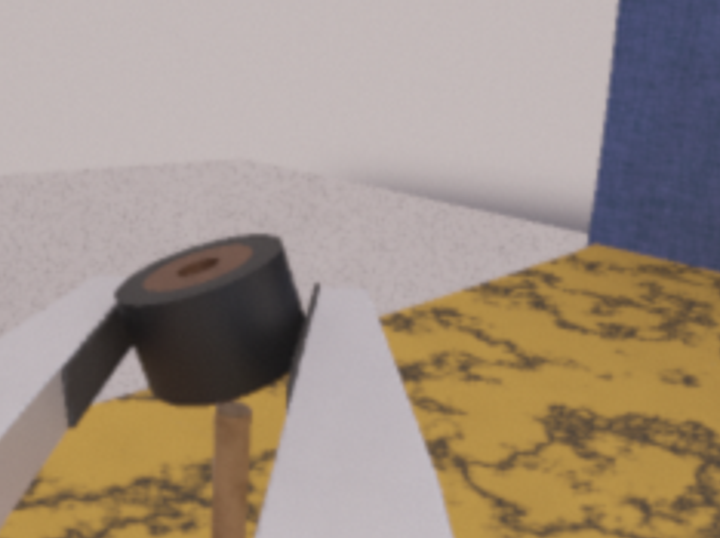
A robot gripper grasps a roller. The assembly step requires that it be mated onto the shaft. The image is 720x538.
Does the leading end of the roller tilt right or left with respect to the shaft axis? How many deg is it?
Right, 21°

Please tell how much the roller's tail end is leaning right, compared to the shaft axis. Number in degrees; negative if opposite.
-21

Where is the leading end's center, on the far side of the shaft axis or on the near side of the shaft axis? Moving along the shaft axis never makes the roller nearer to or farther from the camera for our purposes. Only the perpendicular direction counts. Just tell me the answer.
Near side

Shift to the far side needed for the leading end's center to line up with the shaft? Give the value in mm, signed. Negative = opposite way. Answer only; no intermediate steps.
3.8

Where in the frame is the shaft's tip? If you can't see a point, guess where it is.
(233, 407)

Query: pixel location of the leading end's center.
(232, 366)

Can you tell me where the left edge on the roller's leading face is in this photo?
(152, 388)

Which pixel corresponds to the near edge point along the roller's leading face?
(230, 404)

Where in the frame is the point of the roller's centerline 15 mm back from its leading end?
(203, 283)

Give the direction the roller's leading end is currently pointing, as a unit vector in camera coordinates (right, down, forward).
[0.25, 0.93, 0.25]

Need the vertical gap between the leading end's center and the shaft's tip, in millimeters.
9.2 mm

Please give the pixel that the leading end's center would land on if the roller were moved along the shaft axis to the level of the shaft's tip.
(229, 416)
